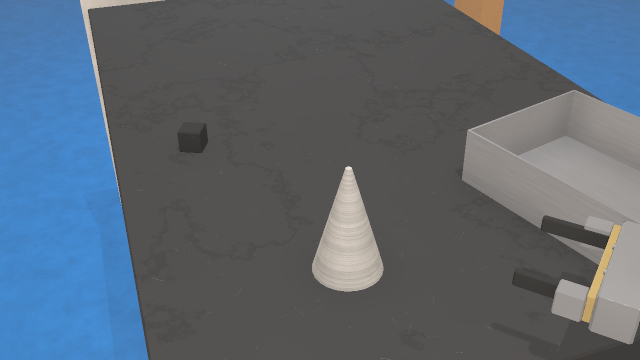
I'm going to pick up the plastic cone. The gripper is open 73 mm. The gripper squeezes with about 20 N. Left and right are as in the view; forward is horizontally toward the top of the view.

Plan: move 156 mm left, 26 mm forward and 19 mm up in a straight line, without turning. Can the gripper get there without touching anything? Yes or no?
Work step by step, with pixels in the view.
Path of the gripper's tip: (528, 248) to (331, 211)
Height above the table: 64 mm to 84 mm
After 154 mm, a finger hits the plastic cone at (360, 195).
Answer: No
